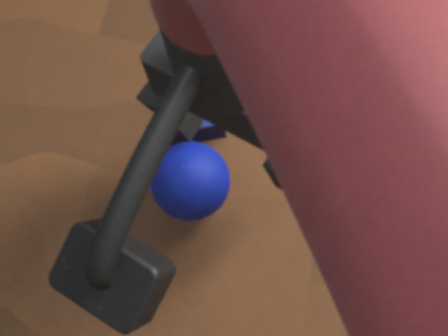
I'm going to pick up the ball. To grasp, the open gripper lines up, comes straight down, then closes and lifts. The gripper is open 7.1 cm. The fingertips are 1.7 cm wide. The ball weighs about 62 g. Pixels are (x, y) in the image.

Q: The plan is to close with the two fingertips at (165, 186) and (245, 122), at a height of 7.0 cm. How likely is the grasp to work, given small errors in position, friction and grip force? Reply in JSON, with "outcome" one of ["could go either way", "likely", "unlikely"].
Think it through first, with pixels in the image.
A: Way in: clear.
Between the pads: nothing. They close 1.1 cm short of it.
Answer: {"outcome": "unlikely"}
